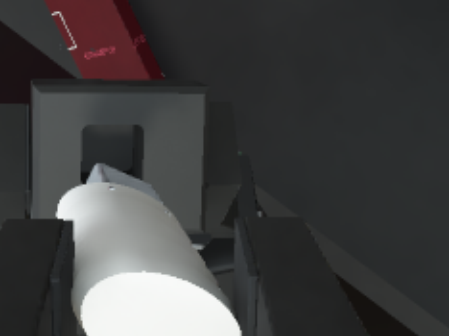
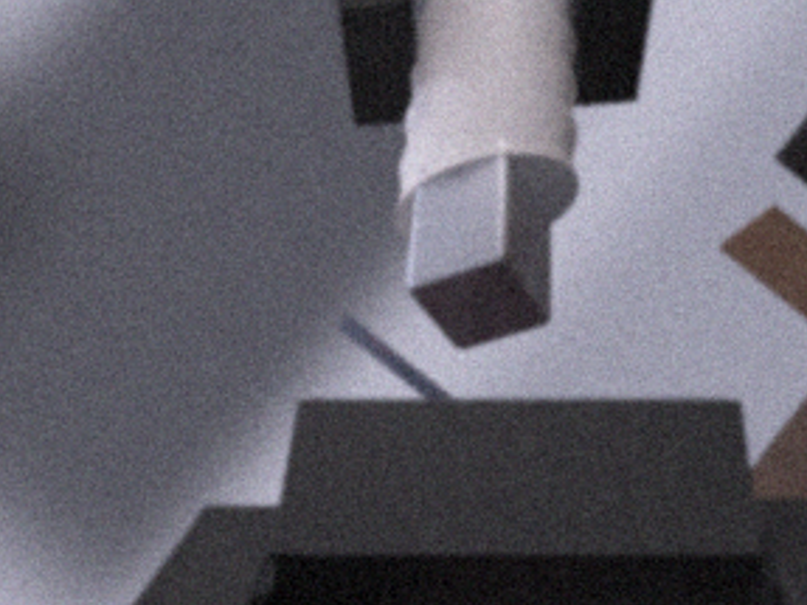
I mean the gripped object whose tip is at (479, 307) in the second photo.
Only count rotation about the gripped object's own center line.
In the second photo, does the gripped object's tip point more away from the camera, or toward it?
Toward
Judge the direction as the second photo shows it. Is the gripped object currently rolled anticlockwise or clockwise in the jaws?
Anticlockwise
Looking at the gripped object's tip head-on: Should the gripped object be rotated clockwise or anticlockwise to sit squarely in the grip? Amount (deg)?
Clockwise, 27°
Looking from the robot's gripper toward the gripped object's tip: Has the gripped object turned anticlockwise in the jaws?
No
